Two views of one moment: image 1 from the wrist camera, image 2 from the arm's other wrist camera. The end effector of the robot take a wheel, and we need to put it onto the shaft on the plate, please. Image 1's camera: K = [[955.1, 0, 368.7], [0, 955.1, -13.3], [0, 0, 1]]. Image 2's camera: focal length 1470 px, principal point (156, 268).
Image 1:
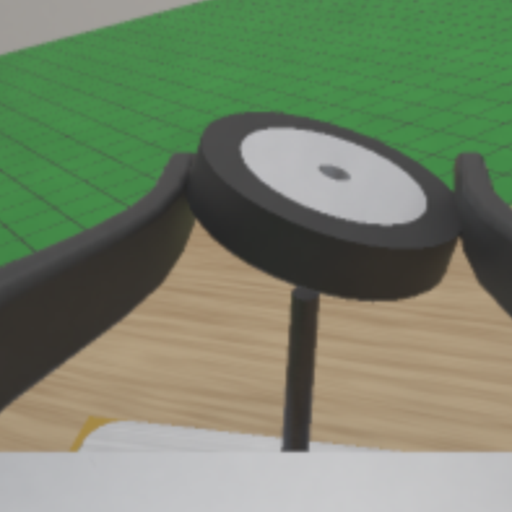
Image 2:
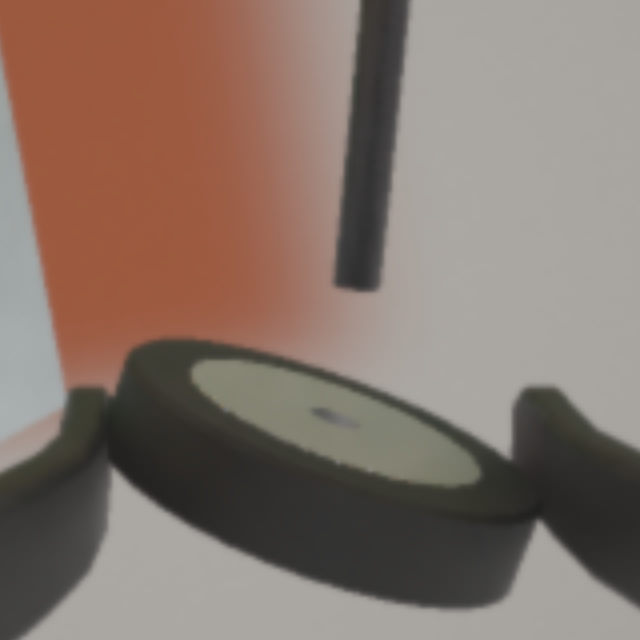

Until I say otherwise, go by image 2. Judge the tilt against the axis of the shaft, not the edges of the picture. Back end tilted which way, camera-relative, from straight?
Toward the camera.
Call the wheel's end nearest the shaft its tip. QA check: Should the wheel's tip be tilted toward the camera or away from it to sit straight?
The tip should be tilted 3.2° toward the camera.
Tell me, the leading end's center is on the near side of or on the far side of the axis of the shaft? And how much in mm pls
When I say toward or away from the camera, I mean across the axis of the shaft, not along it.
near side, 2.4 mm
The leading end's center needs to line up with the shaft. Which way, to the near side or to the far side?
far side
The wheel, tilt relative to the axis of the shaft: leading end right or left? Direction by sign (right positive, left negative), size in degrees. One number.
13.8
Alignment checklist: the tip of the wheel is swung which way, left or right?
right
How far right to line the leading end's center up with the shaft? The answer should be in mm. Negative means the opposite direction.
0.9
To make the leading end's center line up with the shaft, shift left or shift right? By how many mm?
right, 0.9 mm
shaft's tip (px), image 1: (305, 292)
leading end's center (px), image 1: (317, 223)
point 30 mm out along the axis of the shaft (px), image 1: (316, 138)
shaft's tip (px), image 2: (356, 286)
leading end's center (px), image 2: (334, 418)
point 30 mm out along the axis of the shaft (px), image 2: (330, 538)
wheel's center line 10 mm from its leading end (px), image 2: (305, 499)
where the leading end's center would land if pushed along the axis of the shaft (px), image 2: (347, 289)
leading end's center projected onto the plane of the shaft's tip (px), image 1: (311, 299)
